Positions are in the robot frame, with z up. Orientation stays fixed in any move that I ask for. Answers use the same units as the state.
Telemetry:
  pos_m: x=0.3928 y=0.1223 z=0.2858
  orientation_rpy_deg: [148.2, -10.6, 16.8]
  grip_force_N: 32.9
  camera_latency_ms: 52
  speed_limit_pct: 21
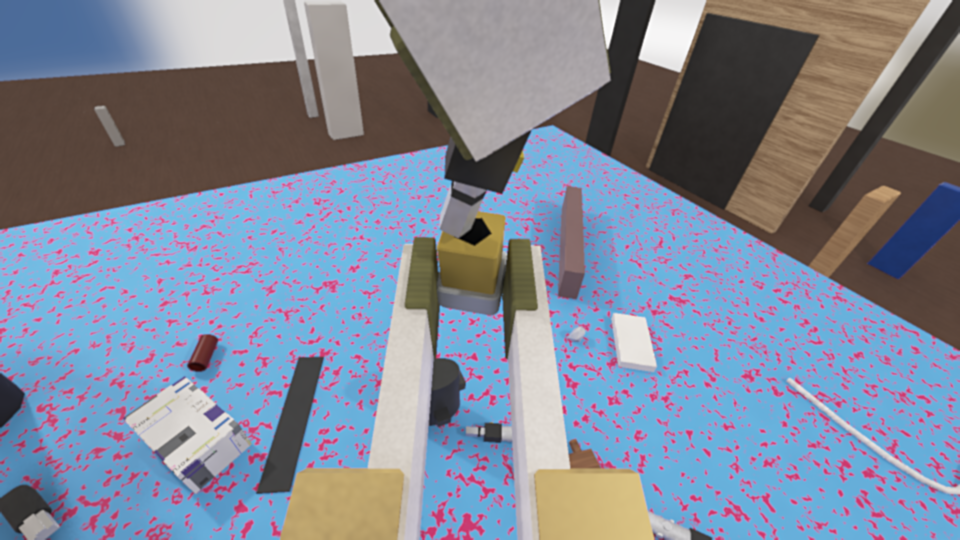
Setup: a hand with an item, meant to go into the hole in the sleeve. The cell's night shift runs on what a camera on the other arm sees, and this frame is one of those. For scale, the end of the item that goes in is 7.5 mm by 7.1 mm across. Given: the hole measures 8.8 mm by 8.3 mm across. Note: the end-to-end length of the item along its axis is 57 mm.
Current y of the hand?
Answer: 0.1223
